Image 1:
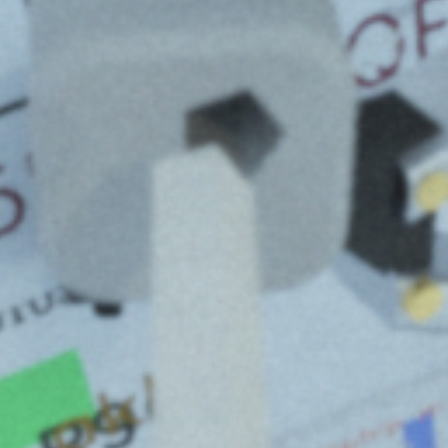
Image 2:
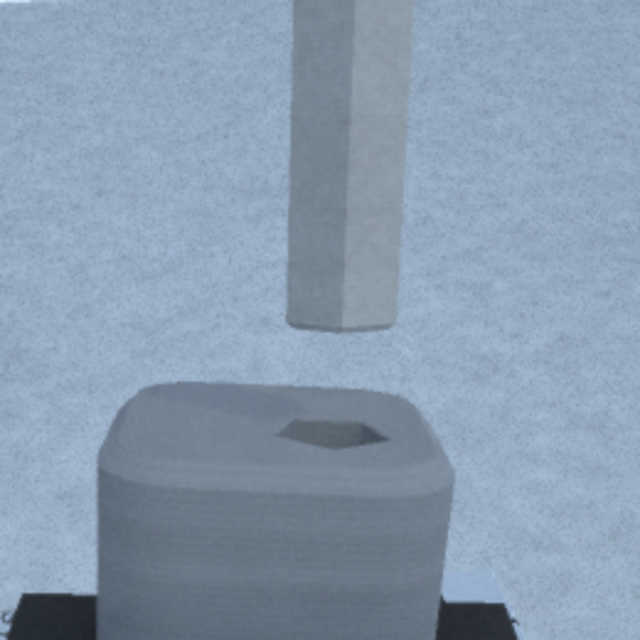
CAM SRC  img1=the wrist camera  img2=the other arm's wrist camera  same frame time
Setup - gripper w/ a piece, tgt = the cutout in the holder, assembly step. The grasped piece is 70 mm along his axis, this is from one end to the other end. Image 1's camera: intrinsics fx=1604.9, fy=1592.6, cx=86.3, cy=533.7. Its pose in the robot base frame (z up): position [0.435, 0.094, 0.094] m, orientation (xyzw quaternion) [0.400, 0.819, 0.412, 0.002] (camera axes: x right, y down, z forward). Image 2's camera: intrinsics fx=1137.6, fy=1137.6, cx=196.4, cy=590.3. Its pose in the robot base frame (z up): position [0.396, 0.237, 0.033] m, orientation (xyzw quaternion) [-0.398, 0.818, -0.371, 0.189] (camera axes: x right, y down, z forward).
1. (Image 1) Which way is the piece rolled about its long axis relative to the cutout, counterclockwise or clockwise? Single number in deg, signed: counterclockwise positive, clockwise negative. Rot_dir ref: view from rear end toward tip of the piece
-2

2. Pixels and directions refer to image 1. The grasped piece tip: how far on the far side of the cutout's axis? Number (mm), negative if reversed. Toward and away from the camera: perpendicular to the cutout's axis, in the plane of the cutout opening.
-0.8

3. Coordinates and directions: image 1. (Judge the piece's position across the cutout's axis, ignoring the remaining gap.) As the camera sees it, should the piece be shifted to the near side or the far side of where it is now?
the far side

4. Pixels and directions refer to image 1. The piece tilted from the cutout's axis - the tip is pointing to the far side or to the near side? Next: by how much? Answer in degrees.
Near side, 2°

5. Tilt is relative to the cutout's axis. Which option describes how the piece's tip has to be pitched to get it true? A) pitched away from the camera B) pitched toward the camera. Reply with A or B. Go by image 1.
A

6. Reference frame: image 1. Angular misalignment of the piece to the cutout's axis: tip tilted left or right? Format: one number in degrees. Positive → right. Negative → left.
3

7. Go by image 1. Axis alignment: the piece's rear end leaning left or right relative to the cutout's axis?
Left

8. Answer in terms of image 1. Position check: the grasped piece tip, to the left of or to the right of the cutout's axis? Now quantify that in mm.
Left, 3.3 mm
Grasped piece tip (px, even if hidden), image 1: [196, 185]
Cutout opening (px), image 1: [230, 138]
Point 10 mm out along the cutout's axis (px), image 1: [241, 203]
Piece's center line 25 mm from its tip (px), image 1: [203, 390]
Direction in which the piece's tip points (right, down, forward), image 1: [0.03, -0.74, 0.68]
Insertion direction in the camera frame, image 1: [-0.02, -0.71, 0.71]
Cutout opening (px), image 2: [330, 432]
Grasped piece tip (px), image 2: [340, 327]
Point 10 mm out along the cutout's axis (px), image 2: [341, 302]
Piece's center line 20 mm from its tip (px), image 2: [351, 47]
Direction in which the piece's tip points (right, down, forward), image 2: [0.00, 0.94, 0.34]
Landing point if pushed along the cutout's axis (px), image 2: [332, 421]
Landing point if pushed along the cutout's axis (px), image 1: [190, 136]
